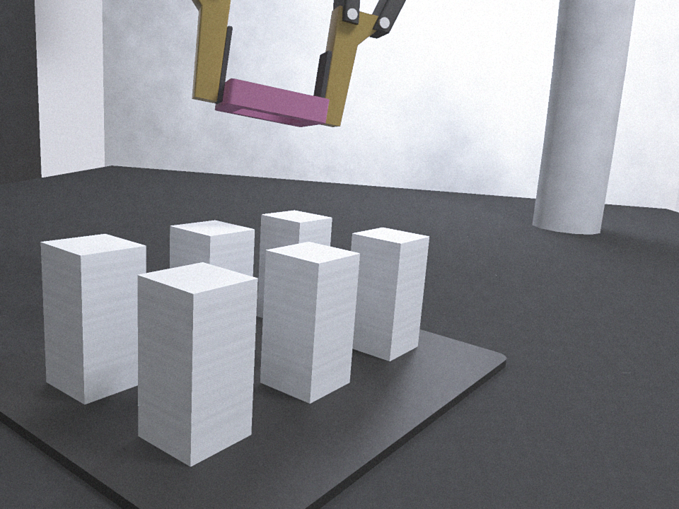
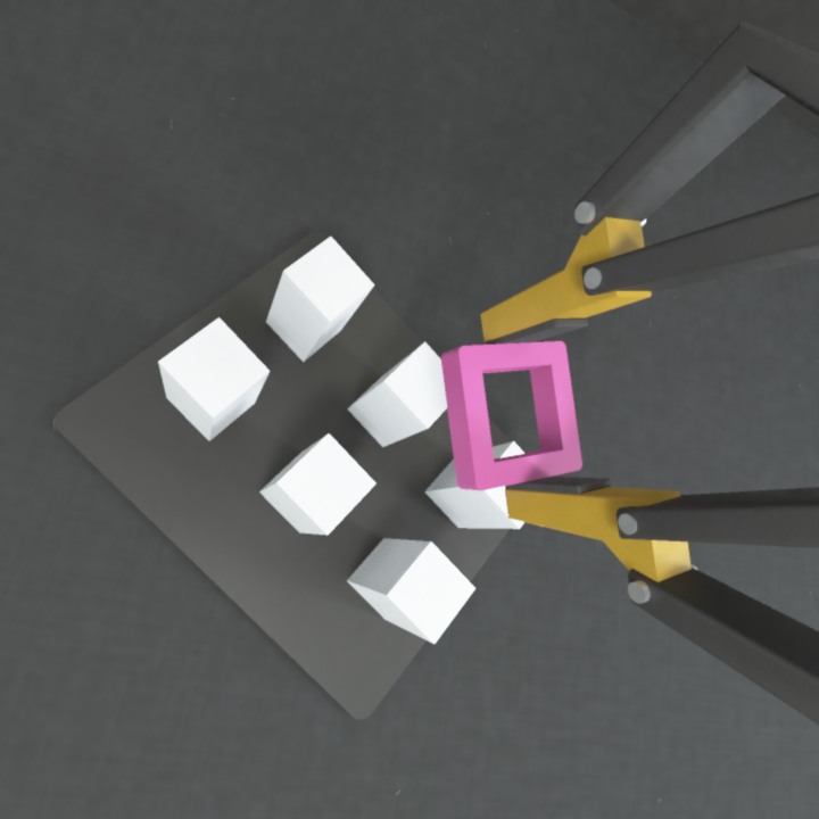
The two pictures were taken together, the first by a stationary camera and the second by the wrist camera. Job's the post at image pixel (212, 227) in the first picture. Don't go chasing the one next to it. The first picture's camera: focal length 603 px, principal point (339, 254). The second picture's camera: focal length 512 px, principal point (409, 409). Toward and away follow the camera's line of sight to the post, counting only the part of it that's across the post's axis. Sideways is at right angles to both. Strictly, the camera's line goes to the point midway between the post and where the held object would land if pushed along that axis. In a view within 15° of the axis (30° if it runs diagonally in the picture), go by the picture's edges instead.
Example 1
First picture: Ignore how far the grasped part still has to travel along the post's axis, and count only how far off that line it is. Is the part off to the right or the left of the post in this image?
The right

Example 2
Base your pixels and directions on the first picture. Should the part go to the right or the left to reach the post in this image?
The left

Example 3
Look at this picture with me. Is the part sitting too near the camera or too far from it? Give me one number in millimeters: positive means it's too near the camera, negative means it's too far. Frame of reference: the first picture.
-3.8 mm

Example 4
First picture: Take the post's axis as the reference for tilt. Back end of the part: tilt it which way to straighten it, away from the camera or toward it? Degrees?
Toward the camera, 6°

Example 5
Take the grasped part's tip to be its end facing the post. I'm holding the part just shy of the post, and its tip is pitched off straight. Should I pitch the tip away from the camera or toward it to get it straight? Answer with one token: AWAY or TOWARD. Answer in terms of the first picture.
AWAY

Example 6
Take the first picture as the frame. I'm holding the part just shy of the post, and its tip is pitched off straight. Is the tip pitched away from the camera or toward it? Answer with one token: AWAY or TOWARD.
TOWARD

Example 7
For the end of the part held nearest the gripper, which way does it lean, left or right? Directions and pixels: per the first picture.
right

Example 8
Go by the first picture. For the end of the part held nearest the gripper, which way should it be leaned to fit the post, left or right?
left
